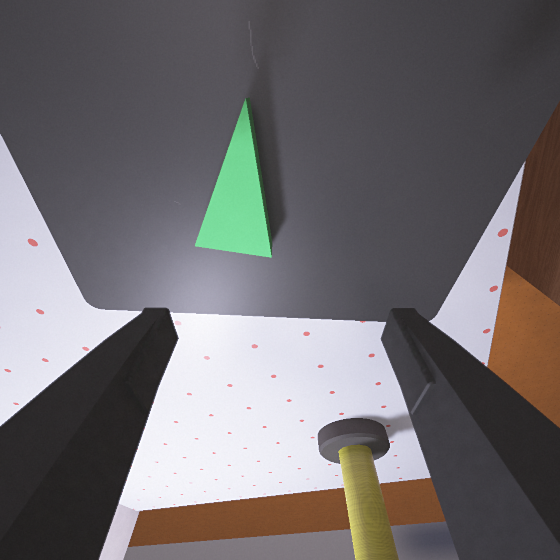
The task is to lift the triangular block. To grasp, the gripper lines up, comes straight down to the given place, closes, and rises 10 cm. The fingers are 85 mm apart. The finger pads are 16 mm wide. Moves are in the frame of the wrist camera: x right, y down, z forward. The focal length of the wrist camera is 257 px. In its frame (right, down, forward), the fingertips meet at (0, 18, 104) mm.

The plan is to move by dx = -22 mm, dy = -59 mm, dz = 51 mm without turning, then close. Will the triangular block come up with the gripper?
Yes

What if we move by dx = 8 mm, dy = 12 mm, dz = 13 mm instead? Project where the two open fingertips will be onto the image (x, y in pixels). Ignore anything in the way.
(203, 344) and (389, 345)

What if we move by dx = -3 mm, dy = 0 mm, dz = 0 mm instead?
(167, 323) and (377, 324)

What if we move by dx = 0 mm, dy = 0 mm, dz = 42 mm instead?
(204, 311) and (354, 311)

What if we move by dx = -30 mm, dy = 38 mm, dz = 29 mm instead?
(140, 388) and (304, 389)

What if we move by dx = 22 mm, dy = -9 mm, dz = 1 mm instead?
(230, 301) and (438, 301)

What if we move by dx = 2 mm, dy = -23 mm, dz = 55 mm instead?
(215, 271) and (352, 271)

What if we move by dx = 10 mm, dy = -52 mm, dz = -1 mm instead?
(199, 195) and (410, 195)

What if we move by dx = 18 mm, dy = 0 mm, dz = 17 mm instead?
(228, 317) and (408, 318)
